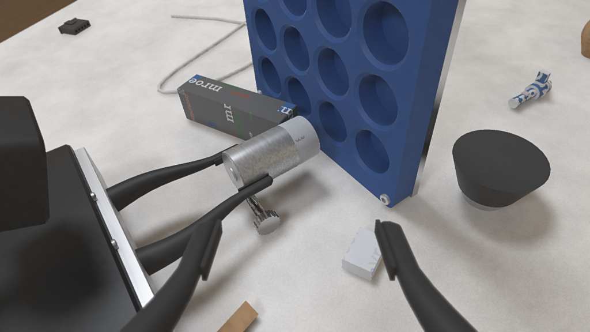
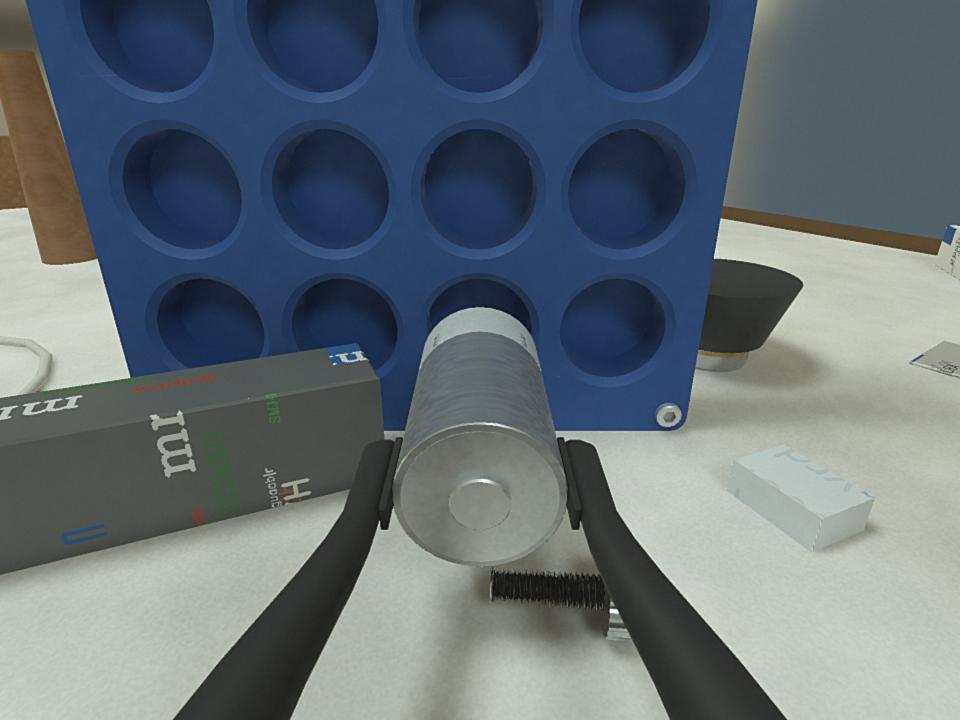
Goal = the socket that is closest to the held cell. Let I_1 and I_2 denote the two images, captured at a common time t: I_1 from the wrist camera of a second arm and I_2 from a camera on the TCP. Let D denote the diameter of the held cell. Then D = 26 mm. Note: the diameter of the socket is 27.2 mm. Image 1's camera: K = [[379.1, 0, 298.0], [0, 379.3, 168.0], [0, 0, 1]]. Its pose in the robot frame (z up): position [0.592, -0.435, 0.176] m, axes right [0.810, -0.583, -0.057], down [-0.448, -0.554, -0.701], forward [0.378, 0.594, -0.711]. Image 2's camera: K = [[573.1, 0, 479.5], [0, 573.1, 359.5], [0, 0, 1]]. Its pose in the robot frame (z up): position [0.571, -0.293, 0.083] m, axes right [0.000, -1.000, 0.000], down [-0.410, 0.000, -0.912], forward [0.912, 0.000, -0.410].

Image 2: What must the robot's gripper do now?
It's lined up and straight, so slide it straight in.
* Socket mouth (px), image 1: (329, 123)
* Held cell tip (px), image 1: (307, 135)
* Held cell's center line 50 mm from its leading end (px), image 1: (233, 173)
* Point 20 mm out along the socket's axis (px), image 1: (303, 137)
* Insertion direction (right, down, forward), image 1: [0.81, -0.45, 0.38]
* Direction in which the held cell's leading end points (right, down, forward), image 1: [0.81, -0.45, 0.38]
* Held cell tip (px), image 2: (479, 361)
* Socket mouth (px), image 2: (478, 332)
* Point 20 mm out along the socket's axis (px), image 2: (478, 365)
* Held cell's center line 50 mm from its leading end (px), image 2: (480, 500)
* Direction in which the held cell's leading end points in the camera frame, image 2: [0.00, -0.41, 0.91]
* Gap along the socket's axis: 17.7 mm
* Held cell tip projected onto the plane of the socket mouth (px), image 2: (479, 332)
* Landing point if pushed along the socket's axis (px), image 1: (330, 123)
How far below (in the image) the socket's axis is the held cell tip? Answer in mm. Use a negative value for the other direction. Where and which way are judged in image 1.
0.3
